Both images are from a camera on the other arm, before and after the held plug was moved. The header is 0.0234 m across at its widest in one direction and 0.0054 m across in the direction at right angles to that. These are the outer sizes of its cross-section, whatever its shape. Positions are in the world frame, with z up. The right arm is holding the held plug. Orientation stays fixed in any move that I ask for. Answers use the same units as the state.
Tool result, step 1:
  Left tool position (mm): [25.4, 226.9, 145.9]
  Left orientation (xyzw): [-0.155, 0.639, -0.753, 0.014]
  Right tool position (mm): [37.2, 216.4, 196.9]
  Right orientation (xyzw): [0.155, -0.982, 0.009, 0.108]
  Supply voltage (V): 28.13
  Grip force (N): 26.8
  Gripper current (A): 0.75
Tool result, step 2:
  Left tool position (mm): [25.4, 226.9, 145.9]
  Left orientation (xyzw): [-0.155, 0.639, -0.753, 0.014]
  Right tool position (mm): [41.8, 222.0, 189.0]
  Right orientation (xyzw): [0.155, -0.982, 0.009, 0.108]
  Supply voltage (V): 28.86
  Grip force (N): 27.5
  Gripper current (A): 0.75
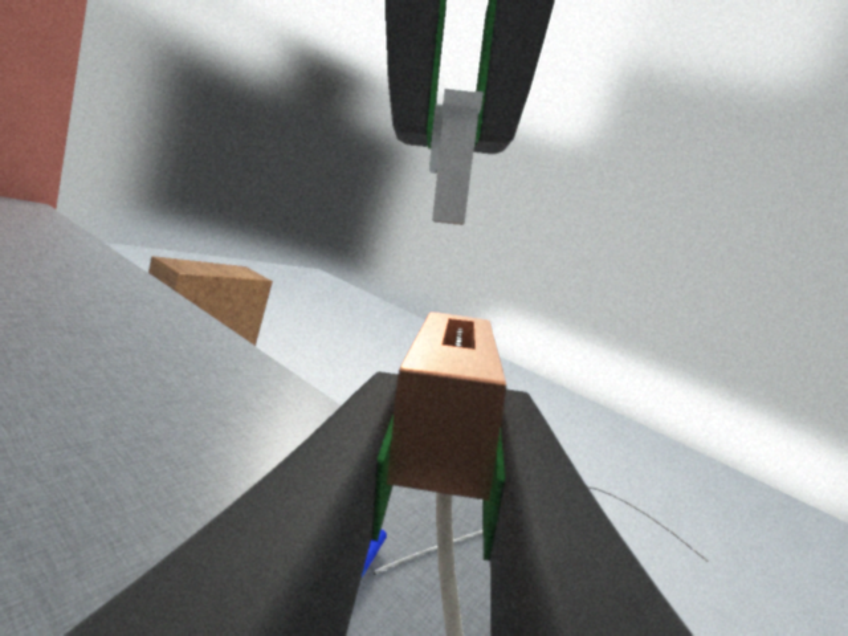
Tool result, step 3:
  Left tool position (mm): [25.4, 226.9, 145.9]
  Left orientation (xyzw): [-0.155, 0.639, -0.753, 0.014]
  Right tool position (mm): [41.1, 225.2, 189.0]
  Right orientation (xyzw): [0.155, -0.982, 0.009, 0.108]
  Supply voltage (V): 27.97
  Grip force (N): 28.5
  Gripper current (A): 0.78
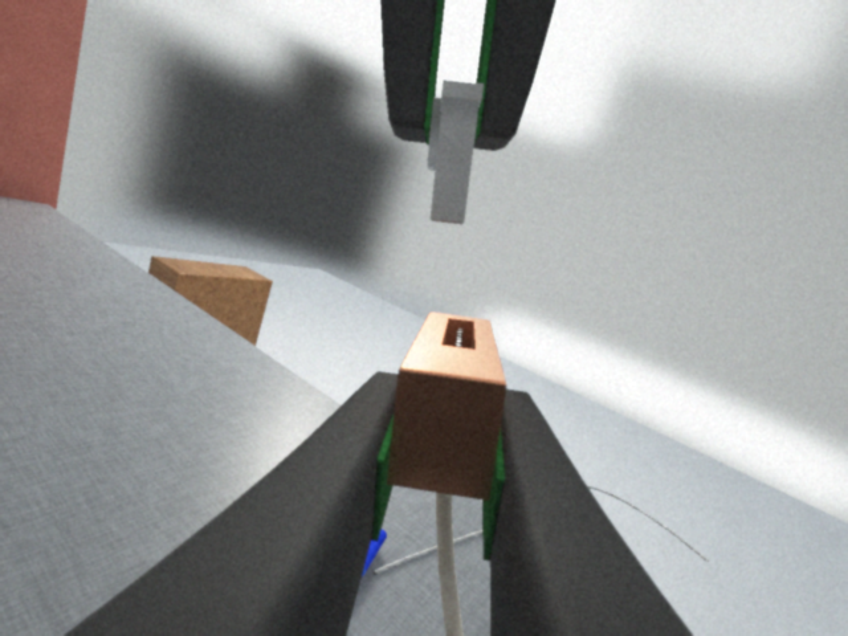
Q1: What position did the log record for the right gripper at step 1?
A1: [37.2, 216.4, 196.9]

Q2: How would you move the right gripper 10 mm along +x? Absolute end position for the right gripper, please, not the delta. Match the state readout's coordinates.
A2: [51.1, 225.2, 189.0]
